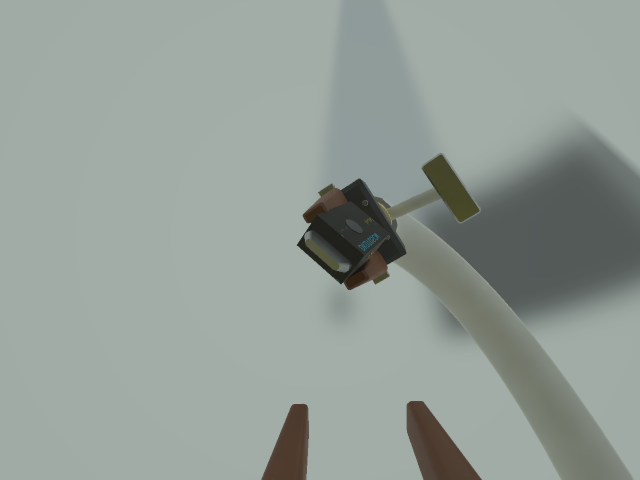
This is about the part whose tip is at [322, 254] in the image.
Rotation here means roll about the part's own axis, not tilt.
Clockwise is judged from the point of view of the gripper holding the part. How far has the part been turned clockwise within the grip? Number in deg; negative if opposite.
+20
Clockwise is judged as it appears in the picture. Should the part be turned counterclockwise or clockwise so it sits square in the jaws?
Clockwise
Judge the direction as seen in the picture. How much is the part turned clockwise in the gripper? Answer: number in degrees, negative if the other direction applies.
-20
